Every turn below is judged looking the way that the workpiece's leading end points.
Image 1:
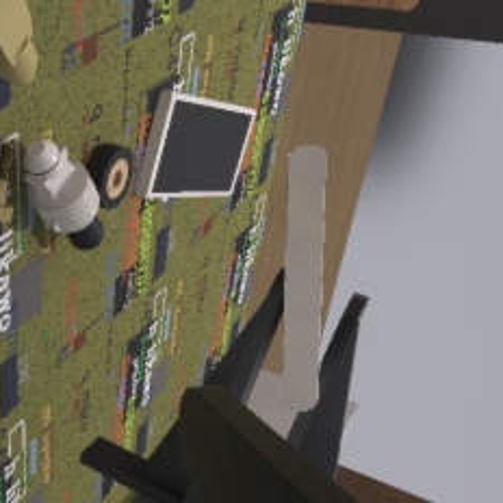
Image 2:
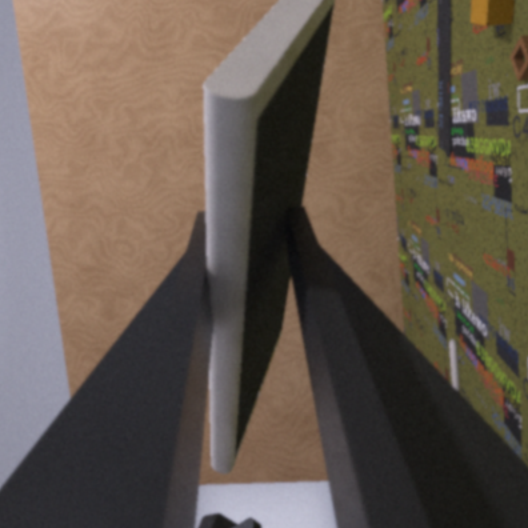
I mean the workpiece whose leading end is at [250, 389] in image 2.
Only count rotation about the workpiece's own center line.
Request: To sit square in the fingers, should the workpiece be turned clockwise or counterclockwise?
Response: counterclockwise

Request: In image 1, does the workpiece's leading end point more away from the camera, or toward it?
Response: toward
